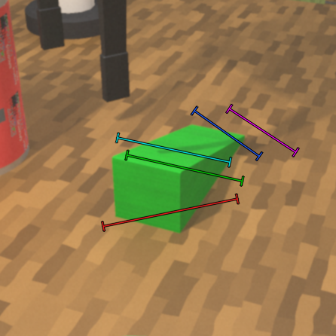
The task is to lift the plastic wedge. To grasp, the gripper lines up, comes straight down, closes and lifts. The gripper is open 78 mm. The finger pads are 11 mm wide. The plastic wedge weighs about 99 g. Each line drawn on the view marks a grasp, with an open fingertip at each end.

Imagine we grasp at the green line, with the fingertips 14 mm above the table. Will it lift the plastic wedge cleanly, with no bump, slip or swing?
Yes
